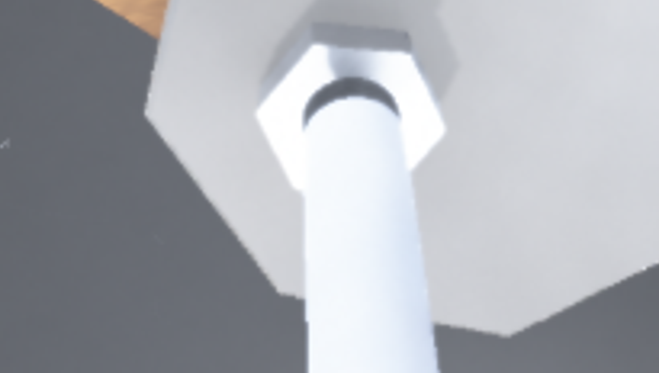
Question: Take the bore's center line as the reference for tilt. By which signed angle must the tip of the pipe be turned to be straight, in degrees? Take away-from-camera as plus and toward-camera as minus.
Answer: +2°
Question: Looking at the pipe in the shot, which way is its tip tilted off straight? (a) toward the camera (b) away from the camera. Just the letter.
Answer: a
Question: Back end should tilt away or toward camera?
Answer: toward
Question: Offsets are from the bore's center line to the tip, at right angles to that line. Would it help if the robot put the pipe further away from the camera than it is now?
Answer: Yes
